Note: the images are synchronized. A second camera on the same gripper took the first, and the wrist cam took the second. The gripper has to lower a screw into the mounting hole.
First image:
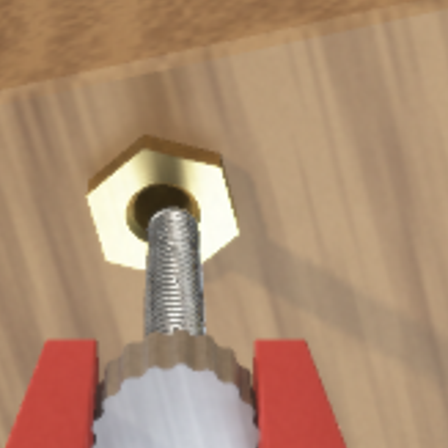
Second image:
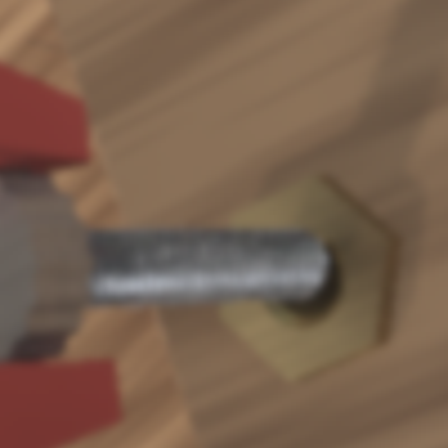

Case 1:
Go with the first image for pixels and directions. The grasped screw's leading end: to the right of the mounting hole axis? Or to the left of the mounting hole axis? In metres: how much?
0.0010 m right
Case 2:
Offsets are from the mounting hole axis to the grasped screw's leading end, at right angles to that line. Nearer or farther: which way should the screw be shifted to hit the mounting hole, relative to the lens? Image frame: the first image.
Nearer
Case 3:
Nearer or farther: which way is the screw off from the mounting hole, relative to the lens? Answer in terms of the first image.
Farther
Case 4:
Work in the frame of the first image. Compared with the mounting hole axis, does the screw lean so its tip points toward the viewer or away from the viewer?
Away
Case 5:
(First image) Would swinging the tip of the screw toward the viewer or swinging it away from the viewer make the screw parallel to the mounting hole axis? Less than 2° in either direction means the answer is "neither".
Toward
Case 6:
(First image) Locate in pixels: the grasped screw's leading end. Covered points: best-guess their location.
(173, 231)
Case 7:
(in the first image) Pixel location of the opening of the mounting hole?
(162, 215)
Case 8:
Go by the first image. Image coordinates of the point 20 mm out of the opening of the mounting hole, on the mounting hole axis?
(160, 376)
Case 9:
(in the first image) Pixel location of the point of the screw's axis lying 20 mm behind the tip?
(175, 358)
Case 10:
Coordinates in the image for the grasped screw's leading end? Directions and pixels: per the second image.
(299, 262)
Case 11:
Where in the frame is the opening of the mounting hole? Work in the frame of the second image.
(301, 278)
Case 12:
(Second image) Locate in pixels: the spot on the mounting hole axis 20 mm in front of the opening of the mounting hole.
(142, 279)
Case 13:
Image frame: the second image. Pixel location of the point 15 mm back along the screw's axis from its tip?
(150, 266)
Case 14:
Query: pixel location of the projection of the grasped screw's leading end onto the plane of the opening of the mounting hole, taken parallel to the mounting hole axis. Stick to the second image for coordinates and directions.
(309, 263)
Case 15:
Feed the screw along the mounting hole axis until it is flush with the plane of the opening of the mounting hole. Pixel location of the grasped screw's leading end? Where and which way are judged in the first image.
(173, 222)
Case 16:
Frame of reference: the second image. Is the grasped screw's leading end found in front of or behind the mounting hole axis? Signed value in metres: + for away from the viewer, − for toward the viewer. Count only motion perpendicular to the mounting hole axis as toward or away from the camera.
-0.0006
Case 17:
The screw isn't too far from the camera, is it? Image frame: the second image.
No, it isn't.
